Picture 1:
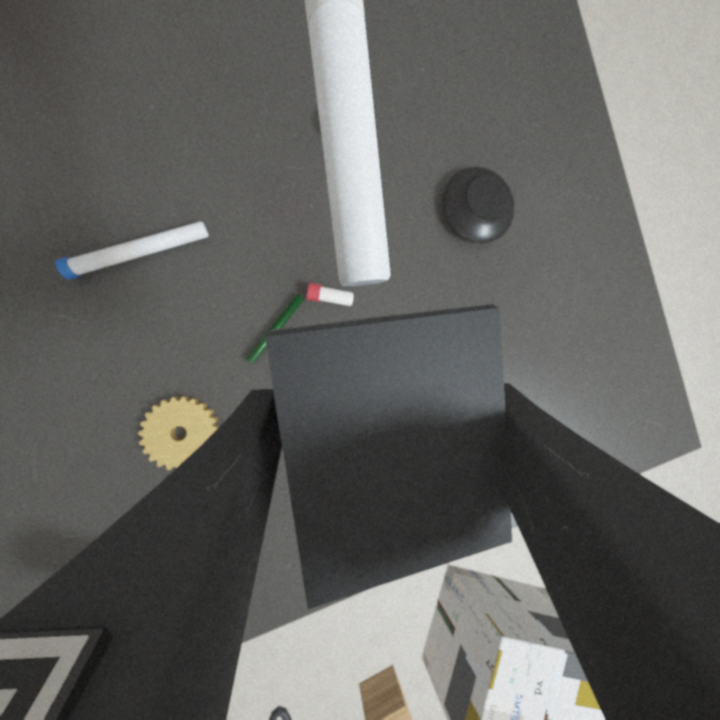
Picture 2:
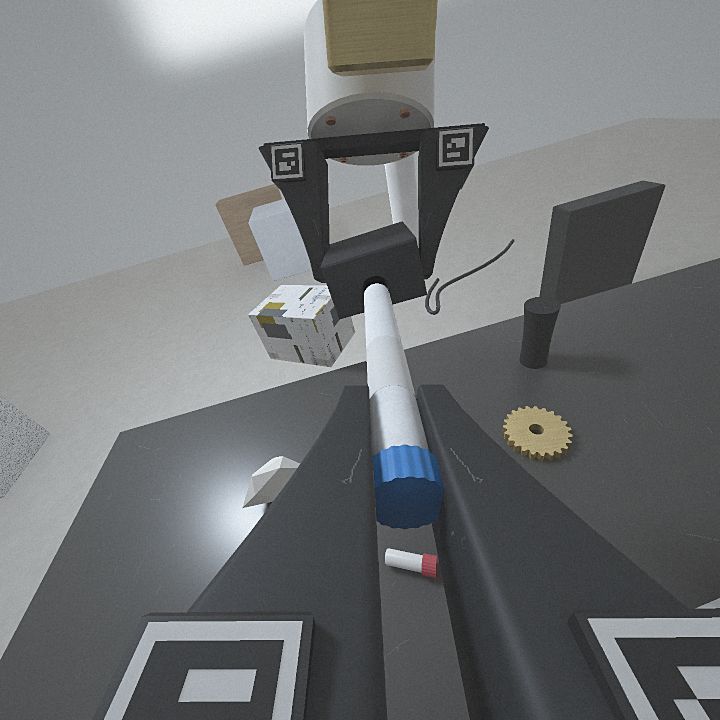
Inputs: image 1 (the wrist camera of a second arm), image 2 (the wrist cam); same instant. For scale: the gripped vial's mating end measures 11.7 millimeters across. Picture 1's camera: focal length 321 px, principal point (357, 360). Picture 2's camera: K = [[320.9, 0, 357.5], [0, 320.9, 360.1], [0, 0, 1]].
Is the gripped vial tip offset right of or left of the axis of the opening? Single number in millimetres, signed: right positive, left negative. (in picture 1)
0.0
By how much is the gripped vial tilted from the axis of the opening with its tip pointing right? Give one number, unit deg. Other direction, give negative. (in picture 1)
0
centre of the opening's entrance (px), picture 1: (368, 318)
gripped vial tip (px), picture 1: (365, 282)
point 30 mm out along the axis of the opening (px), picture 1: (353, 182)
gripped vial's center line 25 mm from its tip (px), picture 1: (352, 167)
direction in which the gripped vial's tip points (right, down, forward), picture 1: [0.12, 0.98, 0.13]
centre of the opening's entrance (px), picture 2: (375, 289)
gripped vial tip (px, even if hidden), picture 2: (376, 295)
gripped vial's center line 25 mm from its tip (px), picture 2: (379, 317)
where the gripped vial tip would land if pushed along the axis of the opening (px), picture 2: (375, 289)
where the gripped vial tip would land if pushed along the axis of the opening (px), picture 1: (369, 318)
